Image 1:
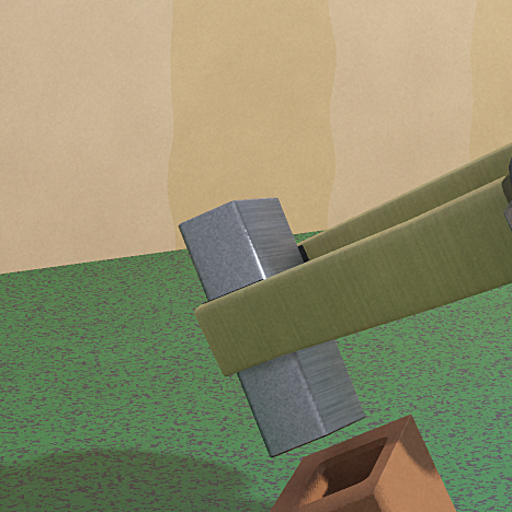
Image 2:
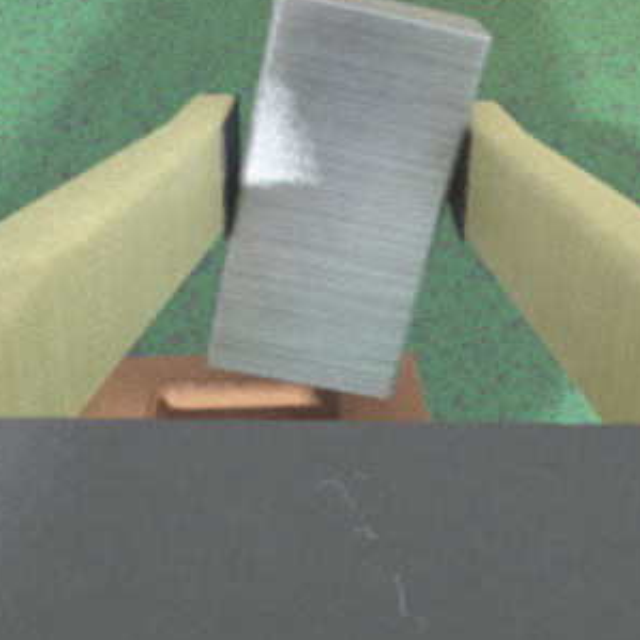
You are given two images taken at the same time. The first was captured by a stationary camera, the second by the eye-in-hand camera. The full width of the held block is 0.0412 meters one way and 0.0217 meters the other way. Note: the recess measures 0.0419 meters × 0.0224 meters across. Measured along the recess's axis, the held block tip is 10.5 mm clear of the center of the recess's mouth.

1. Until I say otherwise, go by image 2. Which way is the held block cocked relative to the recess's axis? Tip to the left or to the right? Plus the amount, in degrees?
Left, 11°

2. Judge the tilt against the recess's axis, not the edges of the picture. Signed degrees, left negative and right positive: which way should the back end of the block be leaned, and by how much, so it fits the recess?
-11°

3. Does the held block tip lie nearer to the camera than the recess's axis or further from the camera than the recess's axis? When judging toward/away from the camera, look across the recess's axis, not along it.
Further

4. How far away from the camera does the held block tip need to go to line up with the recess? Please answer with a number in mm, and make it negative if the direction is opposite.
-5

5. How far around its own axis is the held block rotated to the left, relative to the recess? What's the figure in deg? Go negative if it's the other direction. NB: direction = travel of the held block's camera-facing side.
4

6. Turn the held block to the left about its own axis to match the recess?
No

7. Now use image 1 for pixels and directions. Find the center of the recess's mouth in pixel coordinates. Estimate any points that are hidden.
(342, 470)

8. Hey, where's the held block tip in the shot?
(319, 437)

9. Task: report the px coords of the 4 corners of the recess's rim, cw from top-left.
(323, 462), (383, 438), (362, 480), (298, 505)

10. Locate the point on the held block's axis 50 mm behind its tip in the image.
(263, 296)

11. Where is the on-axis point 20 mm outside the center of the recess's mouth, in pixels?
(316, 415)

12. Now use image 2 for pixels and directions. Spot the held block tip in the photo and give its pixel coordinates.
(300, 356)

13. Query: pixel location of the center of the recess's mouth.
(249, 413)

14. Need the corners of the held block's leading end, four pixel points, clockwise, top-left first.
(219, 315), (385, 346), (390, 400), (204, 366)

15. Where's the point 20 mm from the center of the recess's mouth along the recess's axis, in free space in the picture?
(247, 334)

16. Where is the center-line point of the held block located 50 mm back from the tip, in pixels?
(349, 151)

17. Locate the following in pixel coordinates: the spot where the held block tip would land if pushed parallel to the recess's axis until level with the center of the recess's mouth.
(300, 395)

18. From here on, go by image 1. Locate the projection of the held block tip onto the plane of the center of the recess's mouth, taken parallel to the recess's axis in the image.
(332, 465)

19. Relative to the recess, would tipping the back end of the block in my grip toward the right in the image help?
No
